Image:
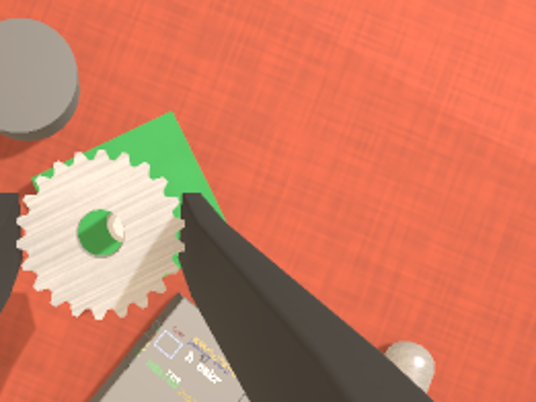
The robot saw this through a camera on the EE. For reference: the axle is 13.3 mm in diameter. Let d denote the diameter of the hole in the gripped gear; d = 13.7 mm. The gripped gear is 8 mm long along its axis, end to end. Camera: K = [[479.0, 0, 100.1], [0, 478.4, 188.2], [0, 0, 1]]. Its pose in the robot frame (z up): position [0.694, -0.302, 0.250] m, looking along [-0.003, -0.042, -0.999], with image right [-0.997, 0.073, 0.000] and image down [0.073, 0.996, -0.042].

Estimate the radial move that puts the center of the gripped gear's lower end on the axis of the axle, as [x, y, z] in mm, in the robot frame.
[-9.4, 0.3, 0.0]
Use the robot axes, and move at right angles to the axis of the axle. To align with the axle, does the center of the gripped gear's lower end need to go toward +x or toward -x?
-x
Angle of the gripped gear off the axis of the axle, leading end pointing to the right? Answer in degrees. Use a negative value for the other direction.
1.3
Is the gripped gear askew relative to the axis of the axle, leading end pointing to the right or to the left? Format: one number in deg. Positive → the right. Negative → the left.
1.3
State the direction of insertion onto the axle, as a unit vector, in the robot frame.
[0.00, 0.00, -1.00]
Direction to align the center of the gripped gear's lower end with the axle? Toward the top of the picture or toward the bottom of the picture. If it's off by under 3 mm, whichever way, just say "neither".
neither
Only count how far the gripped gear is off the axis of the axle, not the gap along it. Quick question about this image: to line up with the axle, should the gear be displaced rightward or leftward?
It should be displaced rightward.
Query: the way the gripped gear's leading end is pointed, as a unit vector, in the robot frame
[-0.02, 0.00, -1.00]
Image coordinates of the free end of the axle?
(125, 225)
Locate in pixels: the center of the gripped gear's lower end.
(101, 232)
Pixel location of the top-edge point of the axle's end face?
(125, 213)
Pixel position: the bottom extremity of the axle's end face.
(125, 237)
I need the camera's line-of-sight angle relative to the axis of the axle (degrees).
3.6°
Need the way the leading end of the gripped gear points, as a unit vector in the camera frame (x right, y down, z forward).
[0.02, 0.04, 1.00]
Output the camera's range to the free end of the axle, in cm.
18.7 cm
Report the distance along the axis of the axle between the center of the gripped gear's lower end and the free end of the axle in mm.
Hard to tell from nearly end-on: probably 34 to 54 mm. A side view would help.
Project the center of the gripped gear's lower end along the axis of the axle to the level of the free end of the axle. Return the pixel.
(100, 226)
